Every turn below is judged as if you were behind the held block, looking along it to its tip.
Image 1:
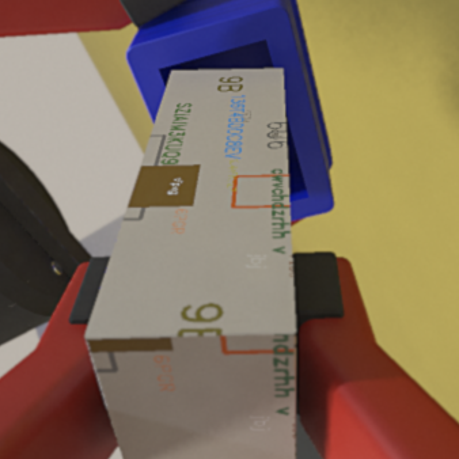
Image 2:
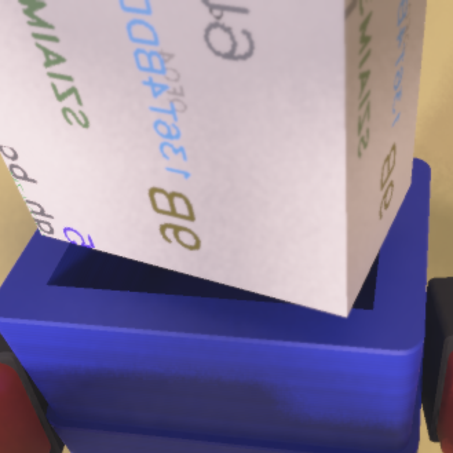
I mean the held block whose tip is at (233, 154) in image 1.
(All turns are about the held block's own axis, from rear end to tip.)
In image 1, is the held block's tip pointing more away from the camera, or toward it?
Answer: Away
